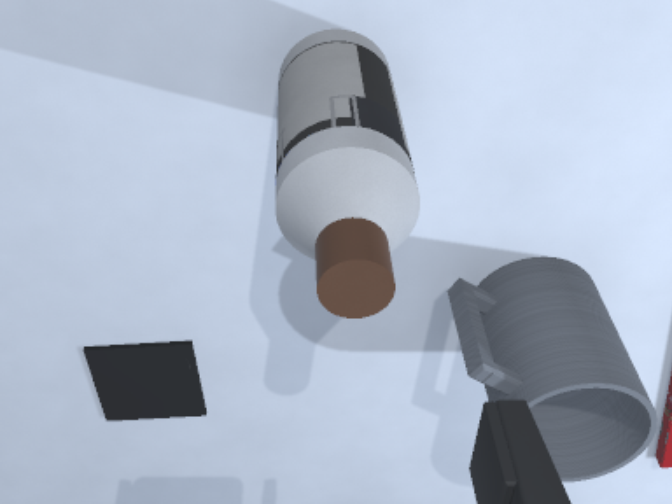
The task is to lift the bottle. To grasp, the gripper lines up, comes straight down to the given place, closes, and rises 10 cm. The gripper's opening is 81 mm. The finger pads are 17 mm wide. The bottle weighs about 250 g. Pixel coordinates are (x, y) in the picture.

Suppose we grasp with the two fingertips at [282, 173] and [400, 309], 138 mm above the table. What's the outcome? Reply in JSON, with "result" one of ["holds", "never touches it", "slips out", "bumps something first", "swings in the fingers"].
{"result": "holds"}
